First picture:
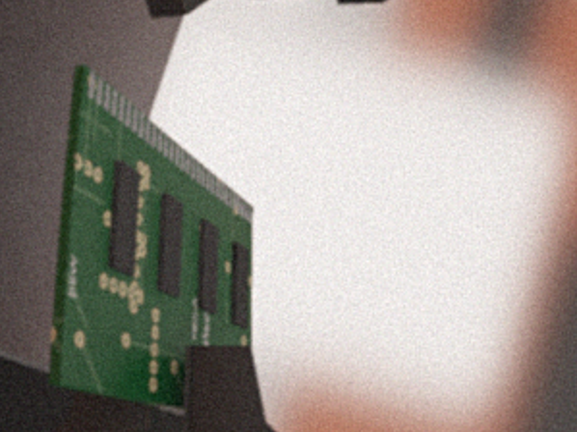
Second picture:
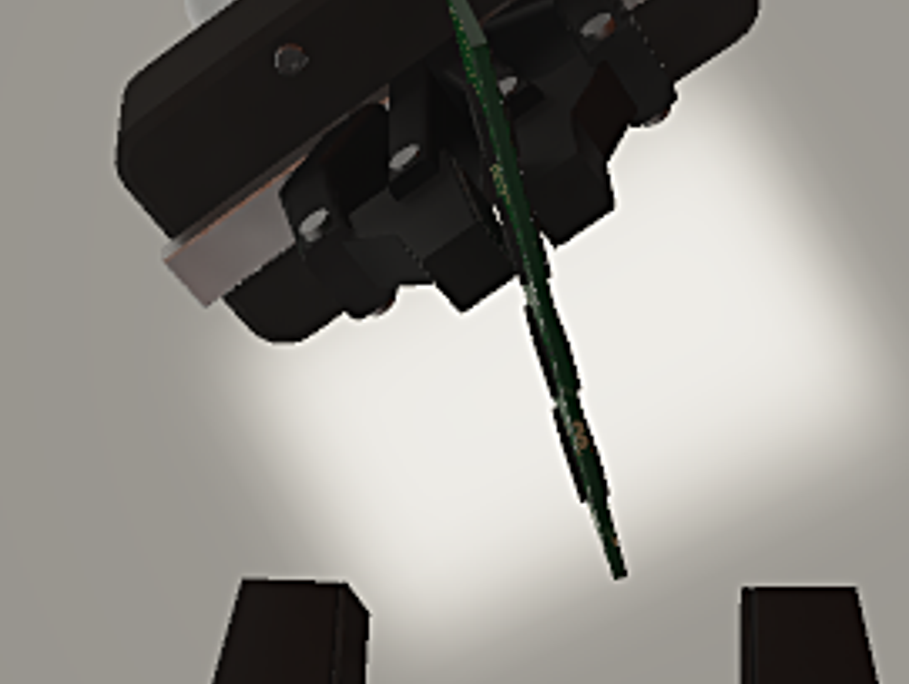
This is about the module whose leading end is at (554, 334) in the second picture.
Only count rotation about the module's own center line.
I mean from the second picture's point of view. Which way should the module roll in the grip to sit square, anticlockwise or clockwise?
anticlockwise
